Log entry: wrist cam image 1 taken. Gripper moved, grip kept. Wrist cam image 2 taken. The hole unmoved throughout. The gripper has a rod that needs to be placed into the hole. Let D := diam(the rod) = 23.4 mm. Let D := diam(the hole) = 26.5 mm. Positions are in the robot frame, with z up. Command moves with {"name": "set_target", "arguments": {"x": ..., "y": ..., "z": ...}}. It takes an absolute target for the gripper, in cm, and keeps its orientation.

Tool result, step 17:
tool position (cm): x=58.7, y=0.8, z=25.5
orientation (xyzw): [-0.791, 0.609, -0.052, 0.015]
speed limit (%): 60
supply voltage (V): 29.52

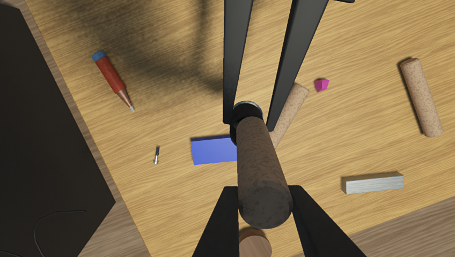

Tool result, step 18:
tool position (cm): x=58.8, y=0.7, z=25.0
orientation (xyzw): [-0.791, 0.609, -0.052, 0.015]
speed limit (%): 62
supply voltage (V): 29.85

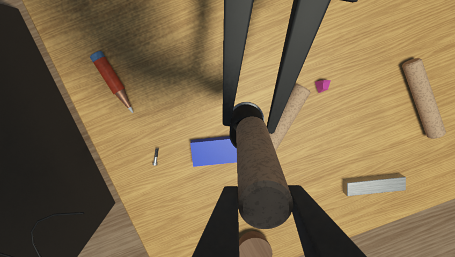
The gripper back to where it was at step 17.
{"name": "set_target", "arguments": {"x": 58.7, "y": 0.8, "z": 25.5}}

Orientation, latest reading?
[-0.791, 0.609, -0.052, 0.015]
